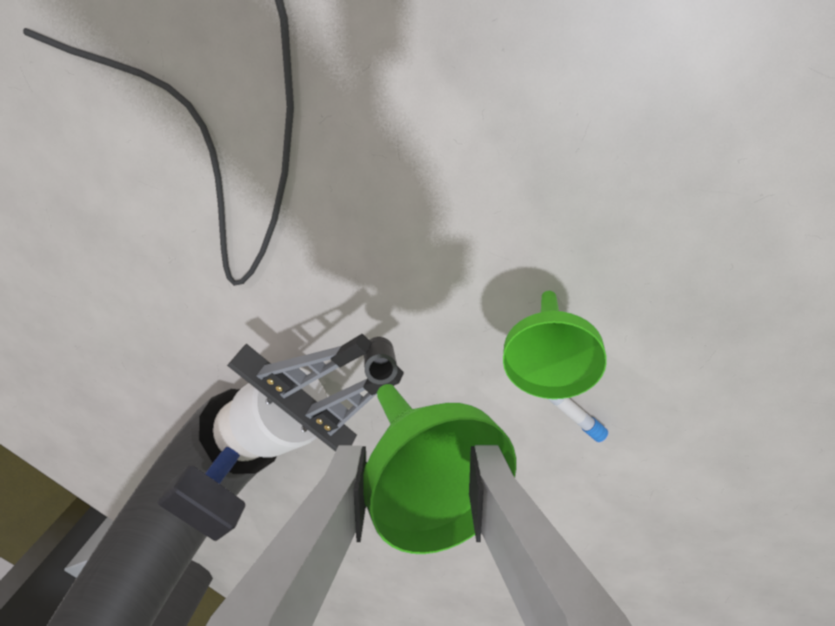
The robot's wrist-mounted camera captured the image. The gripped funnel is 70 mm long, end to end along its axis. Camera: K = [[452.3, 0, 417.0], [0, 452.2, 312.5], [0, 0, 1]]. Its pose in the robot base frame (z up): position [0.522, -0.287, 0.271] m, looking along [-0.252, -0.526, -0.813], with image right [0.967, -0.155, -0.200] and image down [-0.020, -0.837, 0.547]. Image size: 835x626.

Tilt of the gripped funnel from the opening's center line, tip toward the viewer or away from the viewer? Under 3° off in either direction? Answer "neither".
neither

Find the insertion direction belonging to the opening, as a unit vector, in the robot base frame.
[-0.36, -0.21, -0.91]

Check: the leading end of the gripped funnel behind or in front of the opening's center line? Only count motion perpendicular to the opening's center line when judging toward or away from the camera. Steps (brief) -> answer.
Tip at (386, 393), opening at (381, 369)
Gap along the axis ≈ 46.0 mm
Pushed straight in, it lands at (381, 354)
Its miss has a component of 14.4 px toward the viewer
Scale that way ≈ 1.58 px/mm
Offset = 14.4 / 1.58 = 9.1 mm
So: in front

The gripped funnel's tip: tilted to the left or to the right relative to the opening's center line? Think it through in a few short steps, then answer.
Tip at (386, 393)
50 mm back along its center line: (425, 454)
If it were straight, that would be at (395, 457)
The difference has a component of 30.9 px to the right
At about 2.66 px/mm, that's 30.9 / 2.66 = 11.6 mm
Its rear end leans asin(11.6 / 50) = 13° that way, so its tip points to the left
So: left

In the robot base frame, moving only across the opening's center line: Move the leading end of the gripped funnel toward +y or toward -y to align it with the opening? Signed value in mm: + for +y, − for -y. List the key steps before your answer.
Move to the right ≈ -1.2 mm, along [0.93, -0.09, -0.34]
Move away from the viewer ≈ 9.1 mm, along [-0.01, -0.97, 0.23]
y: -1.2 × -0.09 + 9.1 × -0.97 = -8.7 mm
So: -8.7

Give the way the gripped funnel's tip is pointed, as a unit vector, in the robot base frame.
[-0.56, -0.15, -0.81]

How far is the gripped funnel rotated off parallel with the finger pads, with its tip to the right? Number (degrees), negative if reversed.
-21
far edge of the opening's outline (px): (382, 380)
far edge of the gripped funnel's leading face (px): (387, 402)
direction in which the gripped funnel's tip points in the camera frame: [-0.36, -0.31, 0.88]
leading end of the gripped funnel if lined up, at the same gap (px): (386, 410)
